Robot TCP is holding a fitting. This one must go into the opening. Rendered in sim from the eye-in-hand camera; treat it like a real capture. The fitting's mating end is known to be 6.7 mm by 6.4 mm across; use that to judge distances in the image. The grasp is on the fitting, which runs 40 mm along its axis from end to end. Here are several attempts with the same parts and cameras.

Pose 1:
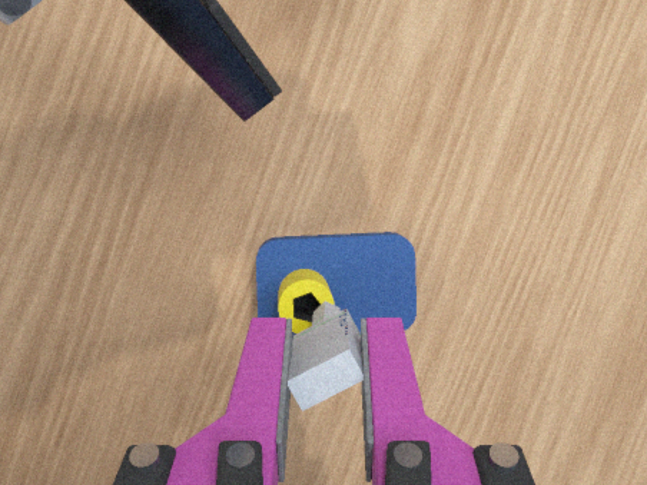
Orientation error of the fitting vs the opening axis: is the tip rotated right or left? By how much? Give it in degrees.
right, 5 deg
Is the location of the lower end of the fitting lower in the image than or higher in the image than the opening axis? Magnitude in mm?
lower, 0.9 mm
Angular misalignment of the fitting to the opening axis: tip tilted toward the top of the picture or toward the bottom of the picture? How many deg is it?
up, 4 deg
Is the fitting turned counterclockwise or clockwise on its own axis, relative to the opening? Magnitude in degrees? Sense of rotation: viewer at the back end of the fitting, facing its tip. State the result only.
counterclockwise, 26 deg
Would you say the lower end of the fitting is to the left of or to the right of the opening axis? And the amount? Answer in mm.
right, 5.0 mm
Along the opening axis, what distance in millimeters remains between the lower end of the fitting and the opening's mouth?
Unclear from nearly end-on: roughly 0 to 16 mm. A side view would settle it.

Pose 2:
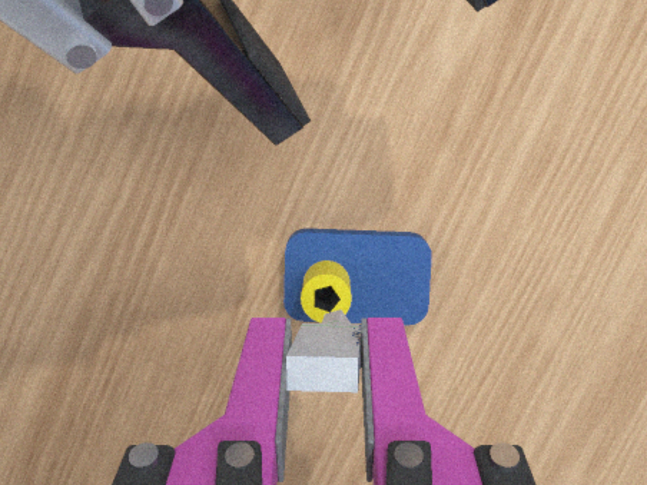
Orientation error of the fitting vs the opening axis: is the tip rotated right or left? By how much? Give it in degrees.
right, 4 deg
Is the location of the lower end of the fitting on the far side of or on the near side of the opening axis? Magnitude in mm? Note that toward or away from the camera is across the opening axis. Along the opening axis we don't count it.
near side, 0.7 mm
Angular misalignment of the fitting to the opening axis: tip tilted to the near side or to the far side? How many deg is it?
far side, 6 deg
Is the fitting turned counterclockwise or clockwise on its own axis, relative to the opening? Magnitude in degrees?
counterclockwise, 2 deg
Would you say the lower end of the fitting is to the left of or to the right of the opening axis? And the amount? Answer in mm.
right, 2.8 mm
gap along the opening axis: 21.4 mm

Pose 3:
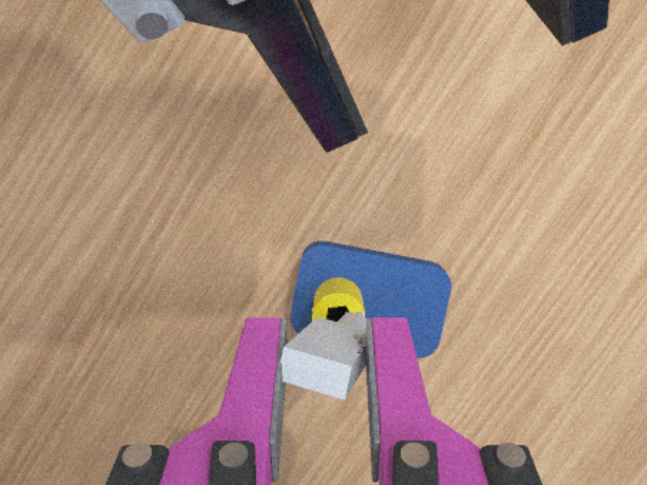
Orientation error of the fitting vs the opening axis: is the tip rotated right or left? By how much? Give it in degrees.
right, 13 deg
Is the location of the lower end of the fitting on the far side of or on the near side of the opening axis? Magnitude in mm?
near side, 2.4 mm
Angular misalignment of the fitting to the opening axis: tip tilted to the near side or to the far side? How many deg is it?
far side, 6 deg
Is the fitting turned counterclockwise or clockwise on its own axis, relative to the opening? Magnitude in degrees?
0 deg
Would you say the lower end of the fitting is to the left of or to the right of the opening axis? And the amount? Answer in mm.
right, 4.2 mm
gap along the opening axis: 12.0 mm

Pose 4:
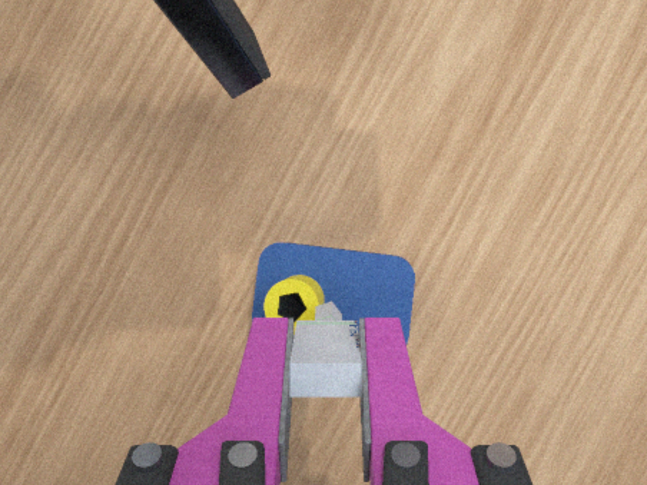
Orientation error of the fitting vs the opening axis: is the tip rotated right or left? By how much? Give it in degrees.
left, 5 deg
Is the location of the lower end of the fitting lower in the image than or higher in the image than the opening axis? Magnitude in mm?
lower, 1.1 mm
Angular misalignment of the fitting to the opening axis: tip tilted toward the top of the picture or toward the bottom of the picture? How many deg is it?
up, 10 deg
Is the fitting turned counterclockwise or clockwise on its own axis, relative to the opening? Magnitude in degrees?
counterclockwise, 6 deg
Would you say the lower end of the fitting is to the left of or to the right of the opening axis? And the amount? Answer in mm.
right, 9.7 mm
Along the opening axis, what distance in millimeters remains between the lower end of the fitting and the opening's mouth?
Unclear from nearly end-on: roughly 0 to 17 mm. A side view would settle it.

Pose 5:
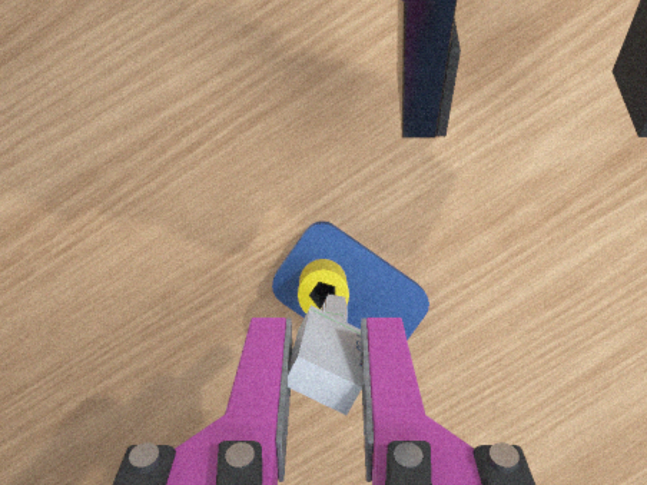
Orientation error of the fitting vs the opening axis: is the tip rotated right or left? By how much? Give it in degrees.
right, 5 deg
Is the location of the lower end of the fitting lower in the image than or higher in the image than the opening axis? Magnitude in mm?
higher, 2.1 mm
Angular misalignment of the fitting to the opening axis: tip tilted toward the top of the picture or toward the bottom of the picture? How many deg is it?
up, 7 deg
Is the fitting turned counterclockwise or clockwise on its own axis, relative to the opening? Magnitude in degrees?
counterclockwise, 9 deg
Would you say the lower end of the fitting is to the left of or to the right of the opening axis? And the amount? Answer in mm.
right, 2.7 mm
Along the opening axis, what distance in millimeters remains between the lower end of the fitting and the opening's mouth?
Unclear from nearly end-on: roughly 13 to 32 mm. A side view would settle it.

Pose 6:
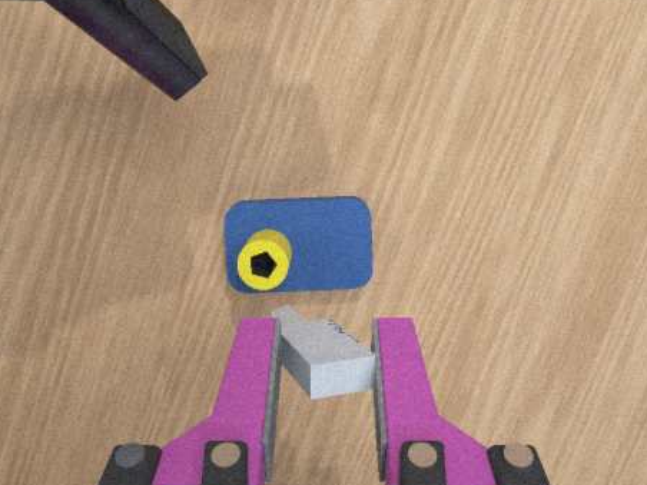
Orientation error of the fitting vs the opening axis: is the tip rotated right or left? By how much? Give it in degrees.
left, 20 deg
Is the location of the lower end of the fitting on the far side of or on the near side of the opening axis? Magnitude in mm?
far side, 4.9 mm
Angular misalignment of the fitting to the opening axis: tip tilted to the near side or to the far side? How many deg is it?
far side, 8 deg
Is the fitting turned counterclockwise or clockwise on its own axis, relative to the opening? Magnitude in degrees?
clockwise, 2 deg
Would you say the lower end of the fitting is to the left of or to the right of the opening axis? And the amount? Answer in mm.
right, 9.3 mm
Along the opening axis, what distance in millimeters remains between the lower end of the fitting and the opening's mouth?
Unclear from nearly end-on: roughly 16 to 36 mm. A side view would settle it.

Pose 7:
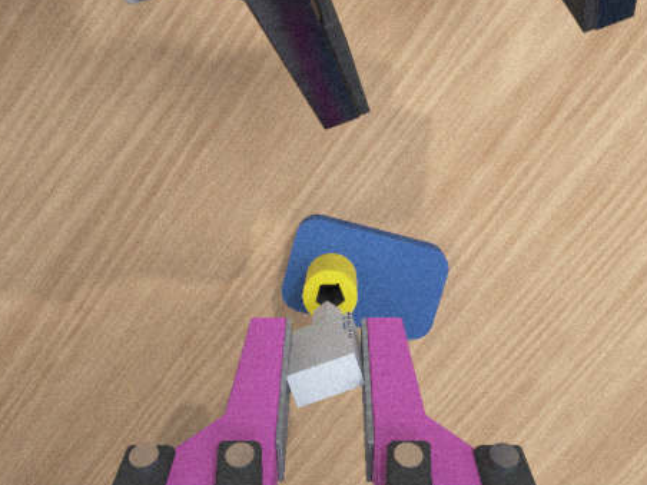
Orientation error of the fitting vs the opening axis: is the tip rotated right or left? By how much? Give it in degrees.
left, 1 deg
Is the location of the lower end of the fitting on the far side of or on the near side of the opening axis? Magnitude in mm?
far side, 1.8 mm
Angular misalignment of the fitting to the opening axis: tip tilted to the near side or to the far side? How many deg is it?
far side, 4 deg
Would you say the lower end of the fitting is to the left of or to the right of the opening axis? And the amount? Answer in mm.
left, 0.3 mm
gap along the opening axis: 7.9 mm

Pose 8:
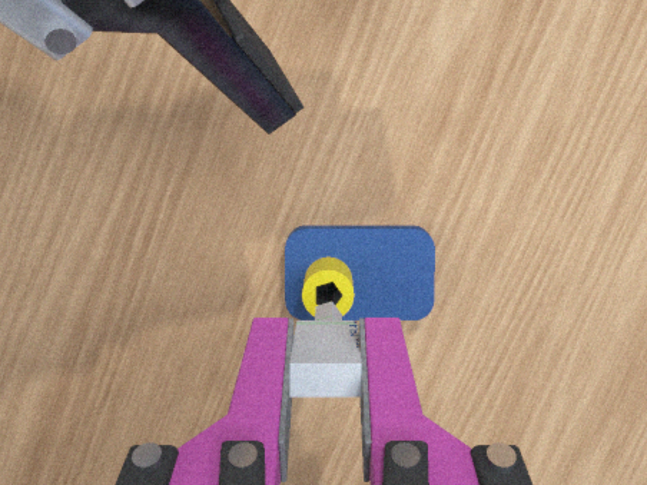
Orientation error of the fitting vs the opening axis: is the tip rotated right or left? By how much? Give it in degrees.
0 deg
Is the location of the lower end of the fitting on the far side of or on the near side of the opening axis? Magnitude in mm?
0.0 mm
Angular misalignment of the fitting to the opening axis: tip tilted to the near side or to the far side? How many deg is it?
0 deg
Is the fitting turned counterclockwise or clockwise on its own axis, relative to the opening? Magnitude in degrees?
0 deg
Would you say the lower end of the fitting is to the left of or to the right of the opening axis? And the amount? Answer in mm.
0.0 mm
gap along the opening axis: 16.3 mm
